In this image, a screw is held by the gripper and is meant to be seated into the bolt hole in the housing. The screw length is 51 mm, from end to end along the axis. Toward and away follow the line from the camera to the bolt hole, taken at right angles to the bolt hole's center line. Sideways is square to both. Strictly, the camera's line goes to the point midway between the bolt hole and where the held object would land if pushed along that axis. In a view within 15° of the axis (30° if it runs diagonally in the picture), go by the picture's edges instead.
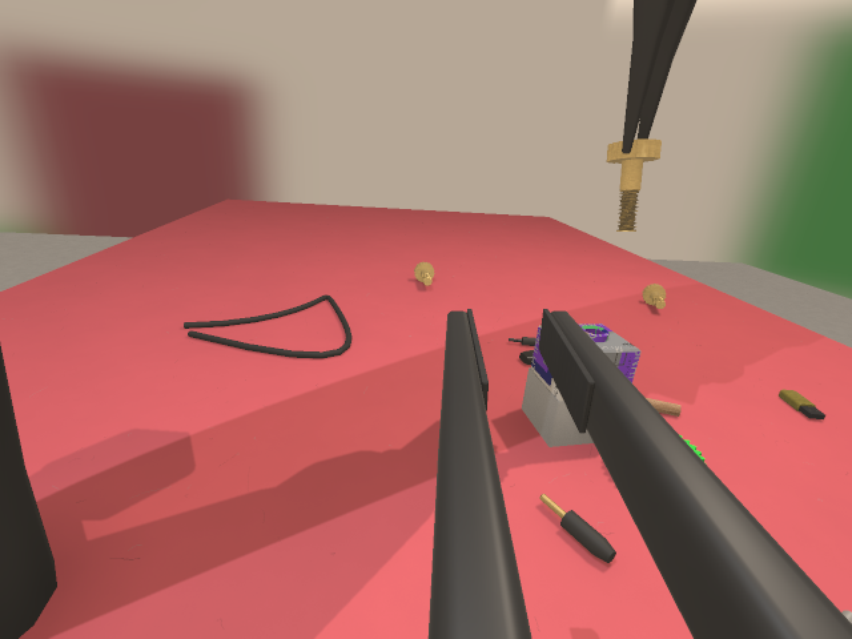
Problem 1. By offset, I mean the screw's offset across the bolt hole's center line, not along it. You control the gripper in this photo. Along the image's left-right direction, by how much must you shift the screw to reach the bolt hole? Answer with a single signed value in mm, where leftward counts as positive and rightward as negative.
+4 mm

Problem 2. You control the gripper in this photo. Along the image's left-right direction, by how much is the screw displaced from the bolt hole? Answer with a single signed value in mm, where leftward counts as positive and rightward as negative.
-4 mm

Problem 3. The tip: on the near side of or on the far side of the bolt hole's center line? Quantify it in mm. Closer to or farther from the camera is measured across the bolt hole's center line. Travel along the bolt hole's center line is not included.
Unclear from this view: probably between 7 mm to the near side and 4 mm to the far side. I'd look again from closer, or from another side.

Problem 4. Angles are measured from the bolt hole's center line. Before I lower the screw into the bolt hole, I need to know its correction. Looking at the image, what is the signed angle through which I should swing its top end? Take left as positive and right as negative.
-8°

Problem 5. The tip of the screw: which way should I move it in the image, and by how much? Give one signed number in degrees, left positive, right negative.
8°
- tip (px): (626, 231)
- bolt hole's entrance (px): (595, 330)
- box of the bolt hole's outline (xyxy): [585, 326, 605, 334]
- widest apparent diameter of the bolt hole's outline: 20 px
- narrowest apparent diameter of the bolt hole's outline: 6 px

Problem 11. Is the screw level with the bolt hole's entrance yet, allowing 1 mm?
no
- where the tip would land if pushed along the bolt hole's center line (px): (601, 330)
